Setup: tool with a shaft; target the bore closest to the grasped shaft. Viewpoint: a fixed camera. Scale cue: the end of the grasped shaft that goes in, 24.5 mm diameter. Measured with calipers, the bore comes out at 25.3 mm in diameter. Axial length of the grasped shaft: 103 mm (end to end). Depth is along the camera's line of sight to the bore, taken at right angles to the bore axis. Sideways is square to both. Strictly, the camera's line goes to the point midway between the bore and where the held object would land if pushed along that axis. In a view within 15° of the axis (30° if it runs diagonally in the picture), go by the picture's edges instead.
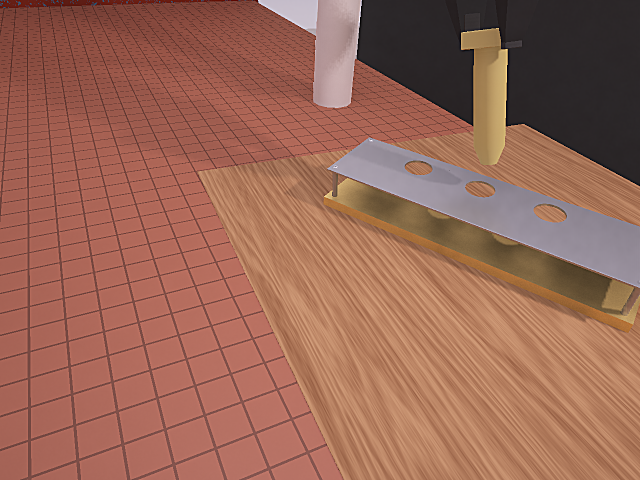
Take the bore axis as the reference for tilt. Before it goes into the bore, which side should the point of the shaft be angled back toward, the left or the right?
It should be angled back toward the left.
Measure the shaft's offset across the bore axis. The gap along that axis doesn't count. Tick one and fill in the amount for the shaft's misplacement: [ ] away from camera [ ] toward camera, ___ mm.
Away from camera, 2.6 mm
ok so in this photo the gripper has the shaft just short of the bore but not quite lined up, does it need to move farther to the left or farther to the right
farther to the left
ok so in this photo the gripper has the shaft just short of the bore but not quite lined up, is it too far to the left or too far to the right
too far to the right
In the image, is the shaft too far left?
No
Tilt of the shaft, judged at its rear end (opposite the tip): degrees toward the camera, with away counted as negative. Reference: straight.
-15°
